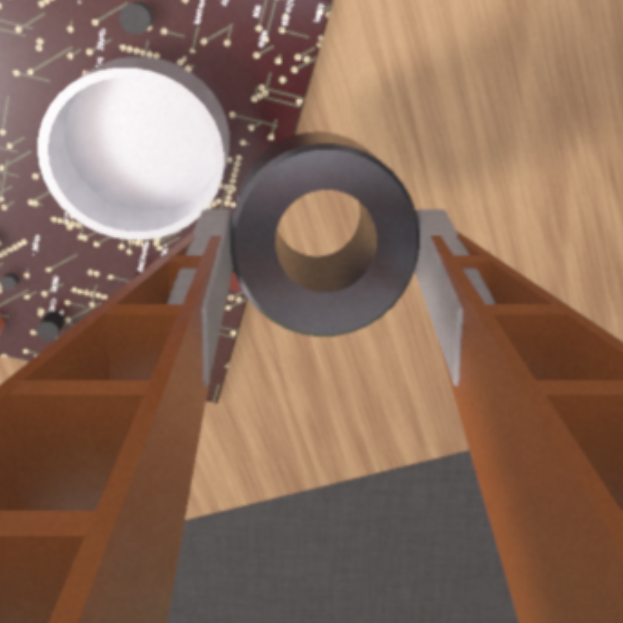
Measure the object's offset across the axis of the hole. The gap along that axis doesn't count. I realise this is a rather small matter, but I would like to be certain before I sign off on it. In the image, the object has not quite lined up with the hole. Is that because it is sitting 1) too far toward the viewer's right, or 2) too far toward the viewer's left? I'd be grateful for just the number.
1
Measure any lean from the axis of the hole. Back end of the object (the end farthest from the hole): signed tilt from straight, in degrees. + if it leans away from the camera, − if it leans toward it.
-16°
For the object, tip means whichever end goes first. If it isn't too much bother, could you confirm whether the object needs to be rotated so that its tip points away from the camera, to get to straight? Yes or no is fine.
No
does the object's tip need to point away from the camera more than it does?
no
